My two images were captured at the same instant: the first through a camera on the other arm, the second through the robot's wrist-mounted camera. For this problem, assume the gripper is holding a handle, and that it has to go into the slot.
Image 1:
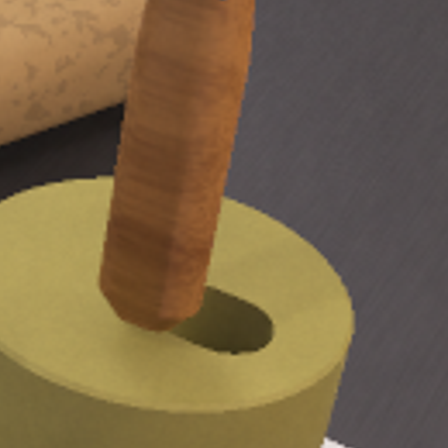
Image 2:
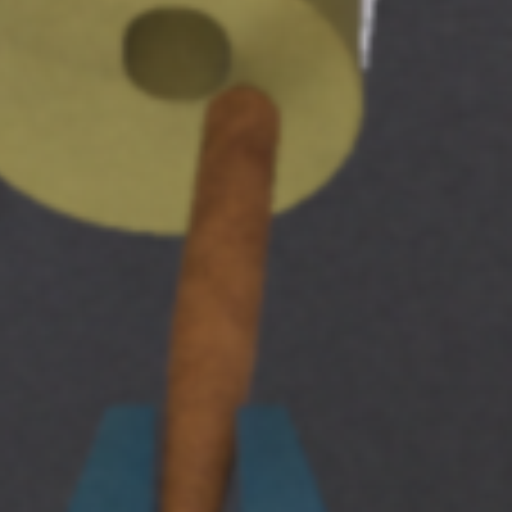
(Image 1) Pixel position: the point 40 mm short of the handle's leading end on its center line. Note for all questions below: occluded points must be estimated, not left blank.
(189, 67)
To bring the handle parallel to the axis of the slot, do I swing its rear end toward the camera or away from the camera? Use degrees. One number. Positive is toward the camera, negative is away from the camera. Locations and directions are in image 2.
1
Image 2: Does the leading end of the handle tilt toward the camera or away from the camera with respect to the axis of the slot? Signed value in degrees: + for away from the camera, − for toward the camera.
-1
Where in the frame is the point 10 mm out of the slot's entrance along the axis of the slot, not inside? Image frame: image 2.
(170, 105)
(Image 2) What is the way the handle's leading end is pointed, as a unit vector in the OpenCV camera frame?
[0.10, -0.86, 0.49]
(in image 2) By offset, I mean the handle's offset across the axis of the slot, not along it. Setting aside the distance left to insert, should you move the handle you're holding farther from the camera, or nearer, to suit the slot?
Nearer
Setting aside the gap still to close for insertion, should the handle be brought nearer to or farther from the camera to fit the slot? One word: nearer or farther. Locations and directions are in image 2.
nearer
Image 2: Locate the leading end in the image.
(245, 105)
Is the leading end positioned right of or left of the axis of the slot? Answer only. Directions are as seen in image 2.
right
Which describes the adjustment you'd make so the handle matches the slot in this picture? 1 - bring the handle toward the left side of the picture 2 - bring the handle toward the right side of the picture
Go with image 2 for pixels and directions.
1
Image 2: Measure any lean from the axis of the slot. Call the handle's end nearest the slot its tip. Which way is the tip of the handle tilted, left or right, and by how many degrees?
Right, 2 degrees
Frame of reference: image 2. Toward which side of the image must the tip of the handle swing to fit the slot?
Left
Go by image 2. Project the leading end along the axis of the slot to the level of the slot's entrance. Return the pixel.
(246, 90)
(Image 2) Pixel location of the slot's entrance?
(176, 55)
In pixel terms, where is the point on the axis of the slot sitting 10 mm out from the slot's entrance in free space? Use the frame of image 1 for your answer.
(221, 262)
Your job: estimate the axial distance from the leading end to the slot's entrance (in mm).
3.2 mm
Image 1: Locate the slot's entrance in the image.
(210, 317)
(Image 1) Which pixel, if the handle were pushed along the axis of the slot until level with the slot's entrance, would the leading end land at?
(142, 333)
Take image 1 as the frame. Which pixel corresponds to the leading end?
(145, 316)
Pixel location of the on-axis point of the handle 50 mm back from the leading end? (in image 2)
(206, 394)
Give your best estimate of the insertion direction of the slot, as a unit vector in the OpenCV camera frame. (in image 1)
[-0.14, 0.84, 0.53]
